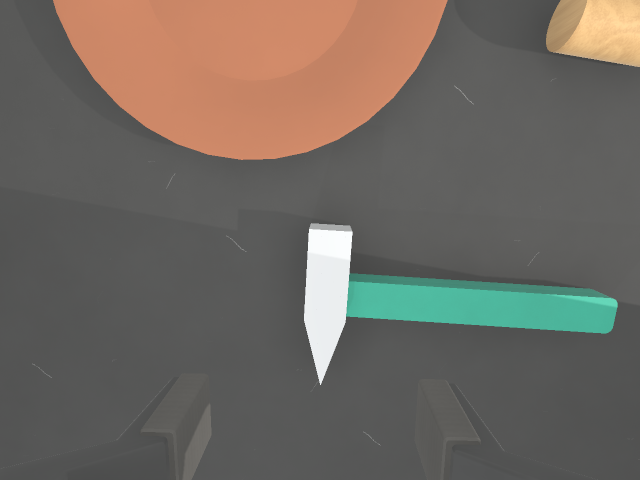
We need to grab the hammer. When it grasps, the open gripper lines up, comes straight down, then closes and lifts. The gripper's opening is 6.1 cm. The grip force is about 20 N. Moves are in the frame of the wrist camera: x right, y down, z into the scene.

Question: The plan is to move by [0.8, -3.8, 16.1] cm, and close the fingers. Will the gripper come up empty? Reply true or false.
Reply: false

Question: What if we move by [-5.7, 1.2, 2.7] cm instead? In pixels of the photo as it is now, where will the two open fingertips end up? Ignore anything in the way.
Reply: [79, 405] and [243, 409]
